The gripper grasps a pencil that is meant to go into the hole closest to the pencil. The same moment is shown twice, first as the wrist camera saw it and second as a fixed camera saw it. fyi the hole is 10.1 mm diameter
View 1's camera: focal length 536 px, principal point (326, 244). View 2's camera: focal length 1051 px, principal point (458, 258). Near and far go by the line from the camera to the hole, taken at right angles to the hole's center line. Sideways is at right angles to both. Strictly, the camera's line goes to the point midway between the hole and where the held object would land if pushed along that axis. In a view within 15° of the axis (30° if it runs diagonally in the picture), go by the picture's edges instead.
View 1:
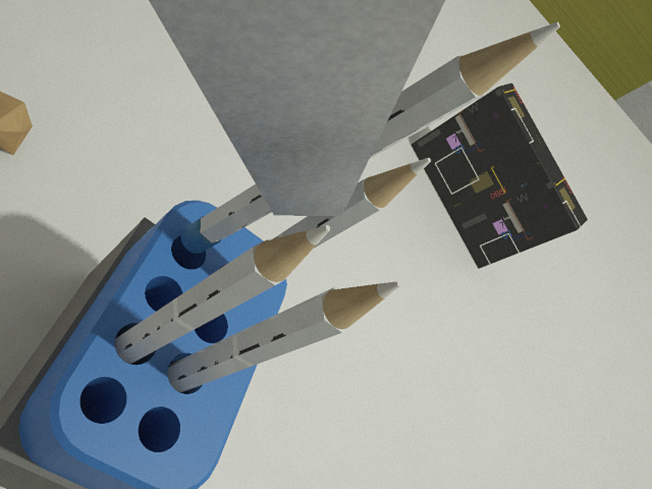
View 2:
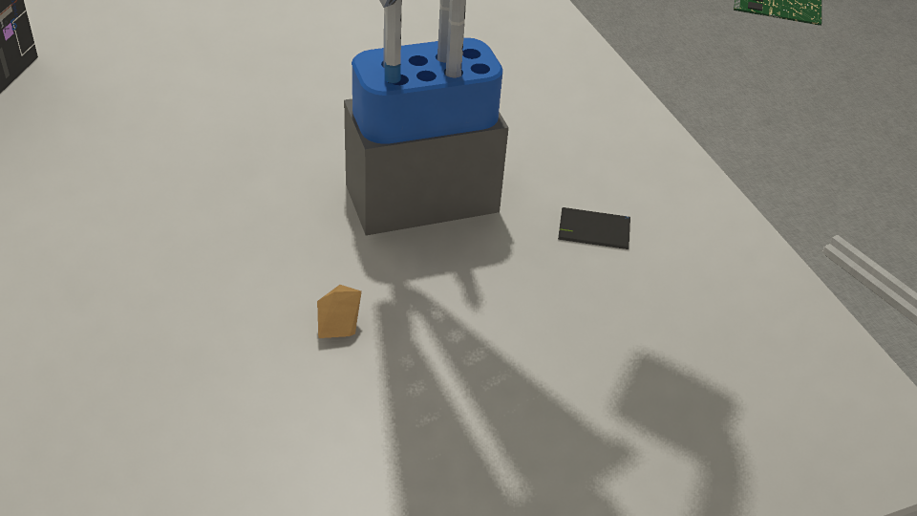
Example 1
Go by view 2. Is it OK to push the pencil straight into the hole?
No. Tilt the pencil's rear end 5 degrees closer to the camera, pivoting on its leading end. Shift the pencil 3.2 mm right and 1.7 mm farther from the camera. Then push it straight in.
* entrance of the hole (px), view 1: (189, 251)
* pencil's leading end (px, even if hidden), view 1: (192, 240)
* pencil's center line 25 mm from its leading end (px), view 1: (244, 209)
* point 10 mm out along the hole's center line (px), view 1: (206, 238)
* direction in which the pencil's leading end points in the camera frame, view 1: [-0.67, 0.29, 0.69]
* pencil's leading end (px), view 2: (392, 80)
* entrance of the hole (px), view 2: (398, 79)
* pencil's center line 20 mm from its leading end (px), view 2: (393, 44)
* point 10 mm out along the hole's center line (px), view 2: (399, 62)
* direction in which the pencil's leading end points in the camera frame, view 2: [-0.05, 0.79, 0.62]
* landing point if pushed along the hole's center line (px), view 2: (392, 81)
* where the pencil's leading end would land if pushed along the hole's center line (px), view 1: (192, 240)
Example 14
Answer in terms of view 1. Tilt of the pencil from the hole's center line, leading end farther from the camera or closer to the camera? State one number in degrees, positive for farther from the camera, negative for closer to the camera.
0
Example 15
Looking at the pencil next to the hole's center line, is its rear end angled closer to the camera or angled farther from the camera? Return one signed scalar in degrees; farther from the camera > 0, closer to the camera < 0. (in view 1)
0
